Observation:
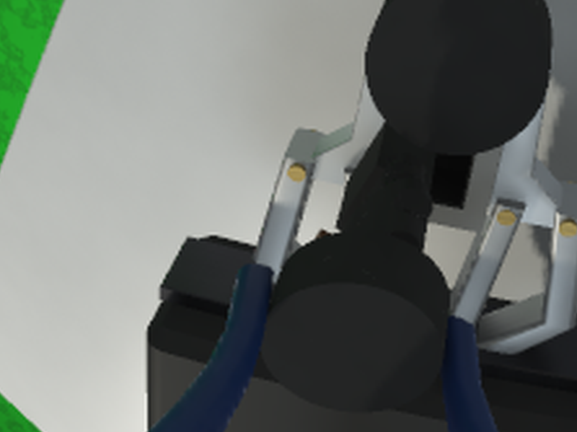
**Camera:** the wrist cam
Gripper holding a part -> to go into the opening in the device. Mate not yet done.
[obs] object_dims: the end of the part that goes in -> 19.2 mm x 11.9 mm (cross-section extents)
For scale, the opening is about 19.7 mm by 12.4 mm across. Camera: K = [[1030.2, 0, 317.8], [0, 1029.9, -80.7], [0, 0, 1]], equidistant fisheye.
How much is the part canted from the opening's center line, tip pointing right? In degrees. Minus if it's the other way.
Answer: -3
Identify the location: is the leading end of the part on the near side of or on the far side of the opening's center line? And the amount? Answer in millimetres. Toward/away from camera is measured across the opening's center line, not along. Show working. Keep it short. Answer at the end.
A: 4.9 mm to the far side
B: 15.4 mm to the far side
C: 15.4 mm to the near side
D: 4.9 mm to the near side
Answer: Tip at (392, 158), opening at (441, 166)
Gap along the axis ≈ 9.5 mm
Pushed straight in, it lands at (399, 136)
Its miss has a component of 18.6 px to the near side
Scale that way ≈ 3.76 px/mm
Offset = 18.6 / 3.76 = 4.9 mm
=> D
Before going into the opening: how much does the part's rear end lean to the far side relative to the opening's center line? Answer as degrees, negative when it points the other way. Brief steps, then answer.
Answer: Tip at (392, 158)
50 mm back along its center line: (356, 323)
If it were straight, that would be at (343, 306)
The difference has a component of 13.0 px to the far side
At about 4.16 px/mm, that's 13.0 / 4.16 = 3.1 mm
Its rear end leans asin(3.1 / 50) = 4° that way, so its tip points to the near side
=> 4
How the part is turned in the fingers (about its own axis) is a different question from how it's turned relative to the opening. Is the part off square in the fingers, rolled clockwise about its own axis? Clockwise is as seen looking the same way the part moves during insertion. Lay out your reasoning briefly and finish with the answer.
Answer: Across its tip, its midline runs from (369, 147) to (415, 169)
Square in the fingers, that would run from (367, 149) to (417, 166)
So it's rolled about 8° clockwise
=> Yes
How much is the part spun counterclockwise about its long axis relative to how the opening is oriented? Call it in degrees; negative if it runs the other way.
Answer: -19
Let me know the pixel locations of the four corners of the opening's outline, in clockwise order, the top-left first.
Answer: (421, 124), (476, 135), (461, 206), (408, 196)
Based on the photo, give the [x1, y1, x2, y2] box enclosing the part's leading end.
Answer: [350, 117, 435, 197]
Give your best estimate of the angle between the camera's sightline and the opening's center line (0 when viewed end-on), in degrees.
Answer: 33
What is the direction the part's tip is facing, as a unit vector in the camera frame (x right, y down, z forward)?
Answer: [0.18, -0.39, 0.90]
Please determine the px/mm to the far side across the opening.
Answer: 3.7
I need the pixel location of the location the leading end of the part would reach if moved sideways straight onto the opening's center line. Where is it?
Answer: (436, 189)
